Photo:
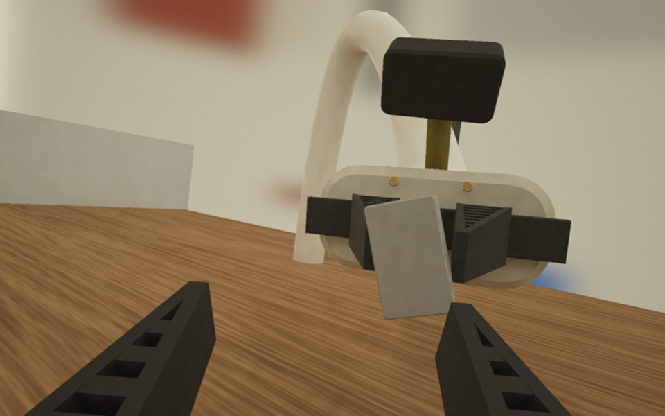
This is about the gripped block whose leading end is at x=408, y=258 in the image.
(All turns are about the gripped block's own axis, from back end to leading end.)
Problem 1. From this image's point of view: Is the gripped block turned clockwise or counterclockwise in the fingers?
Counterclockwise
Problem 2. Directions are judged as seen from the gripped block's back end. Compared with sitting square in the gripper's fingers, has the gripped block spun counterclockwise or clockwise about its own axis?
Clockwise
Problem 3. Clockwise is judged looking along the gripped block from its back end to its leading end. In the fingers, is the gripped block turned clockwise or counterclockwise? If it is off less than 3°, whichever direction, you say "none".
Clockwise
